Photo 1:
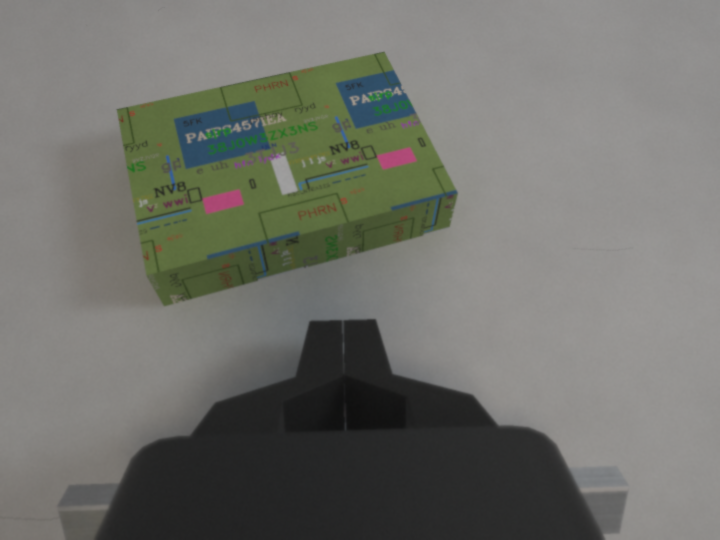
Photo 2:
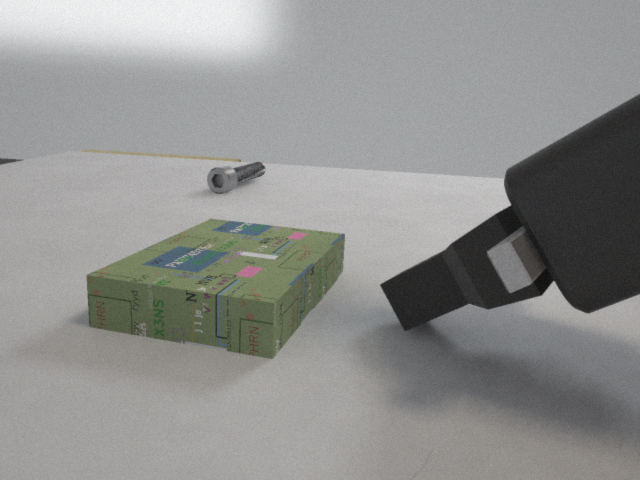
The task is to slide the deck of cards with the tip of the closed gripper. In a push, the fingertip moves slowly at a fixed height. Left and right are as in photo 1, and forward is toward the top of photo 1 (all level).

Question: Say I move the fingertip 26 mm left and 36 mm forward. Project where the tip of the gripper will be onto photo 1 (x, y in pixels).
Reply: [253, 233]

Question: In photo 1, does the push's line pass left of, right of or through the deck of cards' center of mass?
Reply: Left of it

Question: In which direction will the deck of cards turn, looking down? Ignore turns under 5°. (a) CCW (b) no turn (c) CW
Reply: c
